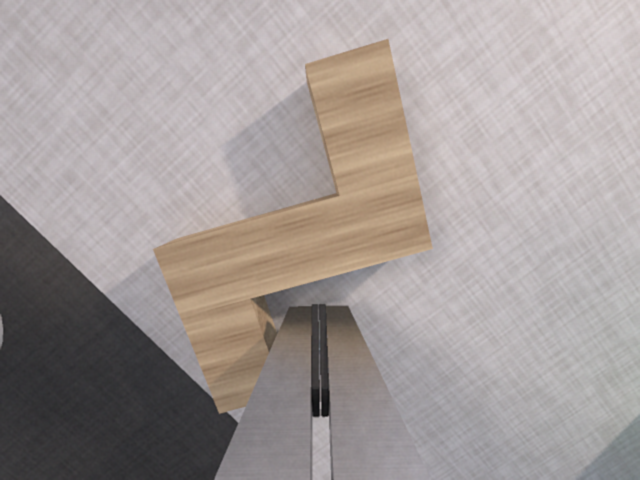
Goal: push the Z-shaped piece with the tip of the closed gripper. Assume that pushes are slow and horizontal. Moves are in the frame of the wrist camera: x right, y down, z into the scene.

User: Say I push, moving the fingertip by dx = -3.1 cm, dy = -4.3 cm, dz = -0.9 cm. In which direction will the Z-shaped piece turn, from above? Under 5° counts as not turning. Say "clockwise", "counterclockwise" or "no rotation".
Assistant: clockwise

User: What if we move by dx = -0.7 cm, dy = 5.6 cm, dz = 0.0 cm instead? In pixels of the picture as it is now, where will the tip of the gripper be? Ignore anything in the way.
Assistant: (301, 468)

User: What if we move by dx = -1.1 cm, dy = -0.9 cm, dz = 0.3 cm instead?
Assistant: (291, 293)

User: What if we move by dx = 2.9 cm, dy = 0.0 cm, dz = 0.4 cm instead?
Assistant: (394, 316)
